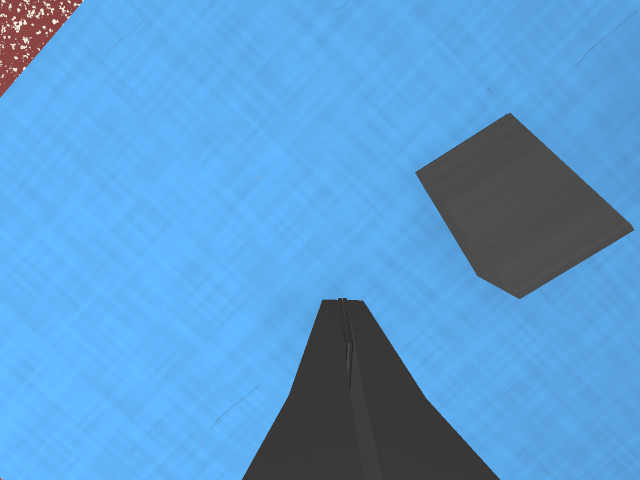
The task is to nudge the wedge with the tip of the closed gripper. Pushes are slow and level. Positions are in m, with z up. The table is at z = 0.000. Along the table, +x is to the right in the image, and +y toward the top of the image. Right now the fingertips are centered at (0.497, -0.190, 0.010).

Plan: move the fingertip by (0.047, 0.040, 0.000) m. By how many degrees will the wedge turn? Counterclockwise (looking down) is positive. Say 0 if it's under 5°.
-26
